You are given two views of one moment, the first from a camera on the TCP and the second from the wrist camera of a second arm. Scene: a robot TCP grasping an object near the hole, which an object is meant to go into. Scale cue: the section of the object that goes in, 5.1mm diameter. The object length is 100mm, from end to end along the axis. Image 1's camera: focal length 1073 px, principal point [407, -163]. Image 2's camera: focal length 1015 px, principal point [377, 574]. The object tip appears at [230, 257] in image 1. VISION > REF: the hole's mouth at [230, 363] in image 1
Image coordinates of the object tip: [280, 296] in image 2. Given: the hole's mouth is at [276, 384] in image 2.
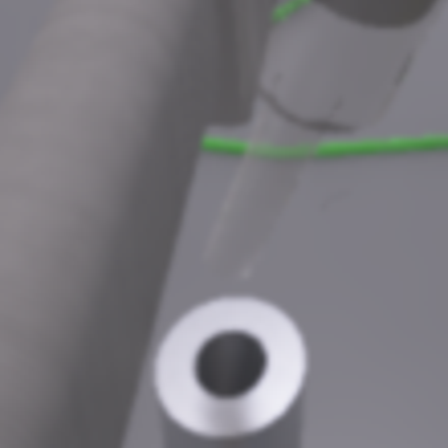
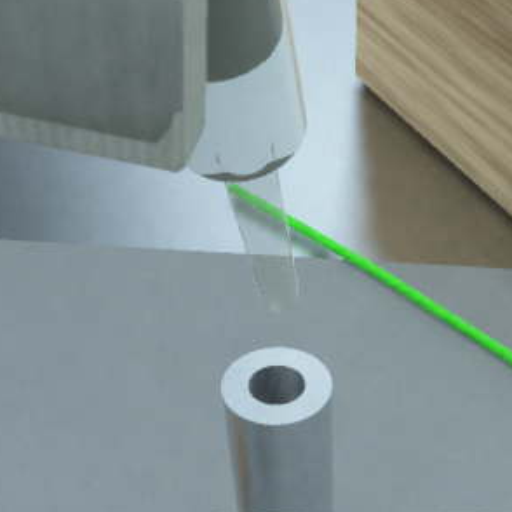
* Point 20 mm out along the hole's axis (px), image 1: [225, 215]
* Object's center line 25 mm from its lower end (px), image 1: [320, 63]
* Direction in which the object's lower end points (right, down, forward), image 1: [-0.35, 0.77, 0.53]
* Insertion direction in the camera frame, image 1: [-0.06, 0.85, 0.52]
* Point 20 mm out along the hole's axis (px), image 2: [266, 241]
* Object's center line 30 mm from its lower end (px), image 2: [225, 76]
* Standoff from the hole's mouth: 13.2 mm
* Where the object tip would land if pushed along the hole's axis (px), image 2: [286, 386]
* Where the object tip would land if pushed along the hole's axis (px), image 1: [233, 351]
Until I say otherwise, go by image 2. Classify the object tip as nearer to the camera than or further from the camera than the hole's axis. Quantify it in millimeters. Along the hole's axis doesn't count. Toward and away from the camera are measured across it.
Nearer, 0.3 mm
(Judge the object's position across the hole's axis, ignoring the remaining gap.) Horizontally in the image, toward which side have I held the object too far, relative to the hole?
The right.
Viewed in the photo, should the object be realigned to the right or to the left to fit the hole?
Left
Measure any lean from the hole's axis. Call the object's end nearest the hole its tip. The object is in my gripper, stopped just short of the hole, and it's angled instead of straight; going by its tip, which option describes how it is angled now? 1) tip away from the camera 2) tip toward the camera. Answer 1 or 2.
1
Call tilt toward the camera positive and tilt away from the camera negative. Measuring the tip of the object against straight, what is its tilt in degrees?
-16°
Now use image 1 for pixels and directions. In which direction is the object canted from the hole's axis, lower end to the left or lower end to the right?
Left
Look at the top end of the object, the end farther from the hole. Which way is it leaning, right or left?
Right
